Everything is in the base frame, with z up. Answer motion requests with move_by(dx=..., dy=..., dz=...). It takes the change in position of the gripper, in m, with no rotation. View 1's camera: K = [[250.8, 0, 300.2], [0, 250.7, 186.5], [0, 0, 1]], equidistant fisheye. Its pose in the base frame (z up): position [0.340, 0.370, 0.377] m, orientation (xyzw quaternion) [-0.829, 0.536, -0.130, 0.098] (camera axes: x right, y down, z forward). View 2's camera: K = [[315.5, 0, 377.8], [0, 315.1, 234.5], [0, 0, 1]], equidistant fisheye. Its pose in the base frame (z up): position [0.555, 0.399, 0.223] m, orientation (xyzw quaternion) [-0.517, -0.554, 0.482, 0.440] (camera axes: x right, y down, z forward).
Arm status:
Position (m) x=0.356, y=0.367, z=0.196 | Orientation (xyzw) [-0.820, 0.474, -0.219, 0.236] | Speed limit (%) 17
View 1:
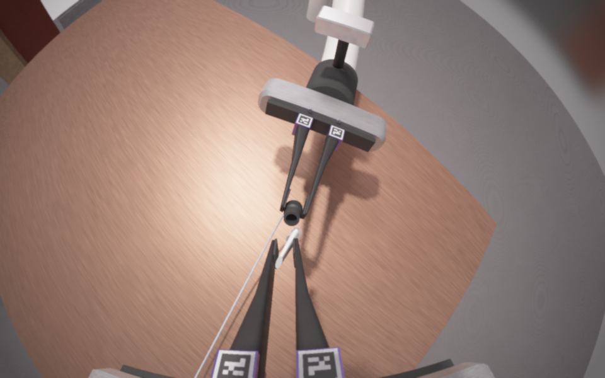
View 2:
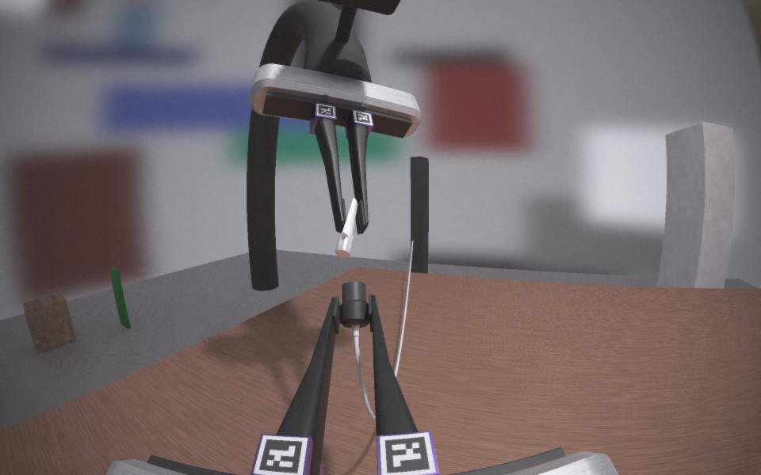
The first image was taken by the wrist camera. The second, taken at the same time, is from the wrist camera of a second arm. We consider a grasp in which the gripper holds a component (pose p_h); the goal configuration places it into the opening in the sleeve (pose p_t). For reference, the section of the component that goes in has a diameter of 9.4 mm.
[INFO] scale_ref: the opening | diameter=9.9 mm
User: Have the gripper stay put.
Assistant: move_by(dx=0.000, dy=0.000, dz=0.000)
